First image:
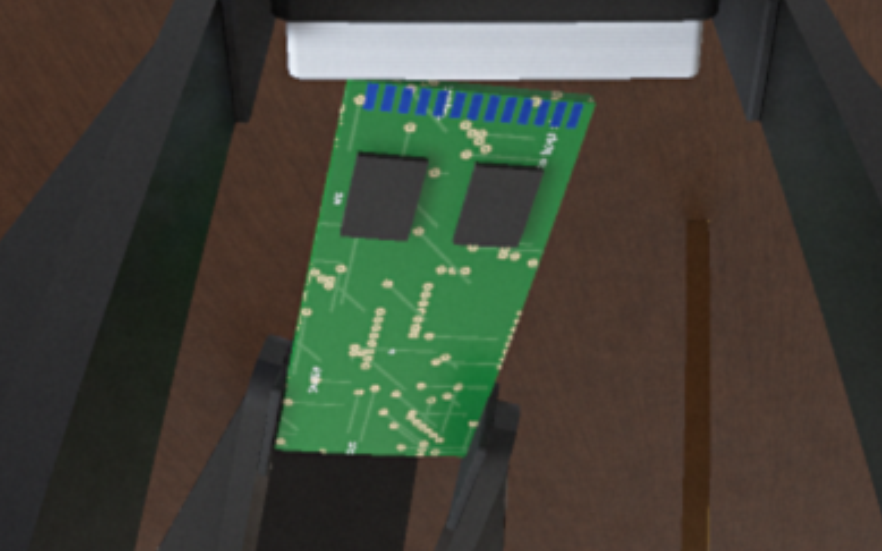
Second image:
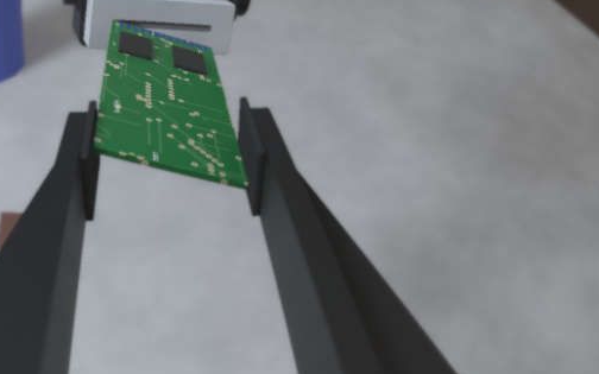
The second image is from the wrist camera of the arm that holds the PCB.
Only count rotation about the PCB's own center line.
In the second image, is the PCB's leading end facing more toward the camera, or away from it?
Away
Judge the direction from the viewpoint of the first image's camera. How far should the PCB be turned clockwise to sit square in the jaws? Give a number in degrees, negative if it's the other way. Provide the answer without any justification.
+18
